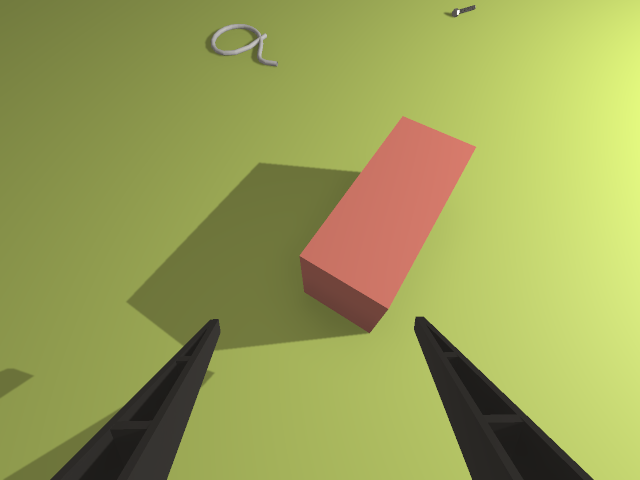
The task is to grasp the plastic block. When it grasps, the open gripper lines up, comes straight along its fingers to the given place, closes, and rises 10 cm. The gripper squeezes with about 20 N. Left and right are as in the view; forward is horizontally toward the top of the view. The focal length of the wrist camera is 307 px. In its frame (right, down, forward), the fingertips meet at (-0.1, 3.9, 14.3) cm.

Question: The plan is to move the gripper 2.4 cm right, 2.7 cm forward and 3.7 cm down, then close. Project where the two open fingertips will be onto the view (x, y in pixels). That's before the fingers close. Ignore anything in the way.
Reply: (282, 293) and (429, 291)

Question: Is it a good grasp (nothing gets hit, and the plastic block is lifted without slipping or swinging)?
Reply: No.
